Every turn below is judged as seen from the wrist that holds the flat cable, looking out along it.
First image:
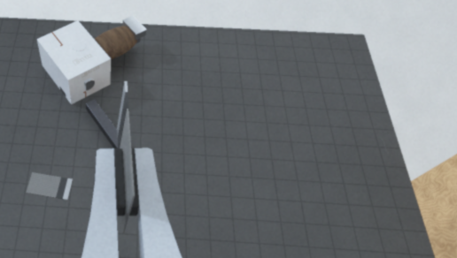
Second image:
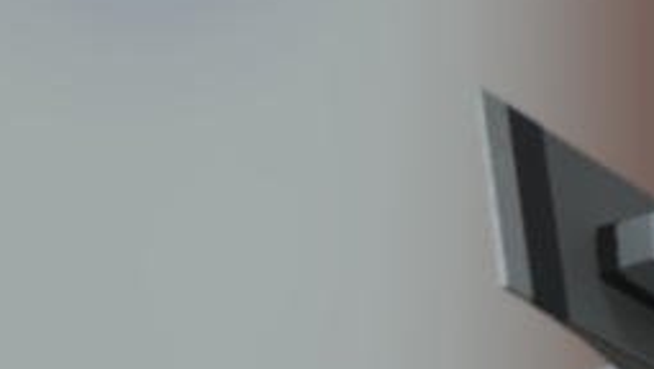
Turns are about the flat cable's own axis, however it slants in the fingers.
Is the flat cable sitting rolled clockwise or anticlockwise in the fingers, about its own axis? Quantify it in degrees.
Clockwise, 5°

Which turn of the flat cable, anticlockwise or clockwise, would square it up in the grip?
Anticlockwise

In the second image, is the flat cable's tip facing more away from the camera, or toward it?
Toward
